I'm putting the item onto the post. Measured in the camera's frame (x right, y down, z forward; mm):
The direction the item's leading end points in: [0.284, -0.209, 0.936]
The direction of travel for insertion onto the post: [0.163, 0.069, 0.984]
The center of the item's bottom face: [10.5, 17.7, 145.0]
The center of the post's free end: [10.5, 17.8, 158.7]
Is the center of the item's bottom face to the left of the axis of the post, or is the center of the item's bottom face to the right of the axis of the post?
right
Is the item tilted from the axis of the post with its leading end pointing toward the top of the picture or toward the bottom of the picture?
up
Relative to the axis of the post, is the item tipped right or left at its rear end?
left
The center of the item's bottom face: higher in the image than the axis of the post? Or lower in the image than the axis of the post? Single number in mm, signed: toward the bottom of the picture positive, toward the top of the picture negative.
+0.9
